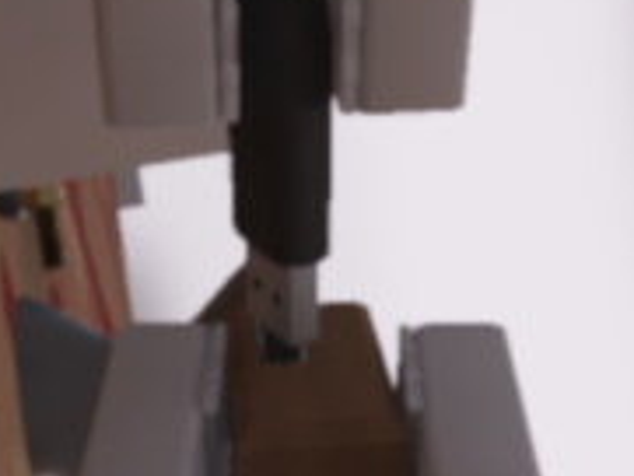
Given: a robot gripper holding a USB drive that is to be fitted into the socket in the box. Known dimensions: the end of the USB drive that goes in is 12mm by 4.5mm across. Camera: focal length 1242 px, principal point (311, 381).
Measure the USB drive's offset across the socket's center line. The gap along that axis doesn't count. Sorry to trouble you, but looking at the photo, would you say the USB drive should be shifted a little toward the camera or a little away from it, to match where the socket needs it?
away

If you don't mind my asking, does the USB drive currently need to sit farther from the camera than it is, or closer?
farther

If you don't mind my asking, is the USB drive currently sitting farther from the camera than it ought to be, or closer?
closer

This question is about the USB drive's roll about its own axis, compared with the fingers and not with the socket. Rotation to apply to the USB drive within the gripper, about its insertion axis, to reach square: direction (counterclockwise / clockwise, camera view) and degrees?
clockwise, 22°

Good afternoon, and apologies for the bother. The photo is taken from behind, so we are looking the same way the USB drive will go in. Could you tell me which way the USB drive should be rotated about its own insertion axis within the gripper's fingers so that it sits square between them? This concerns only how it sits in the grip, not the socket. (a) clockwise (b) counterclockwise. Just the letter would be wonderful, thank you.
a

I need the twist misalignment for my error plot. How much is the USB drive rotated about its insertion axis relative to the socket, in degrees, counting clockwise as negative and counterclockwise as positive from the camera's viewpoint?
24°

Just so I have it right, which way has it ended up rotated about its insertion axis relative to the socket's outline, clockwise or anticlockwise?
Anticlockwise
